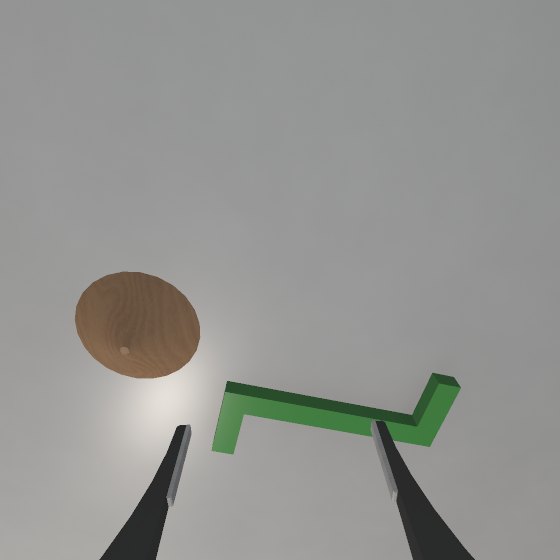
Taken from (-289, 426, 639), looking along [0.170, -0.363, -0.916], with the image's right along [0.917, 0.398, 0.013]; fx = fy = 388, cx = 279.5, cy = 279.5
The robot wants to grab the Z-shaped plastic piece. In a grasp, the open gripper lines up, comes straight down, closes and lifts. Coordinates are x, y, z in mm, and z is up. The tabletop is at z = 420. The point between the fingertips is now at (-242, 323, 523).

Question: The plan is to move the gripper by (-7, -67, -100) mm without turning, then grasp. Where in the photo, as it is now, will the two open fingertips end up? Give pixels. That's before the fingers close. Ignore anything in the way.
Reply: (179, 384) and (281, 382)

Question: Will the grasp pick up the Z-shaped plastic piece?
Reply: No
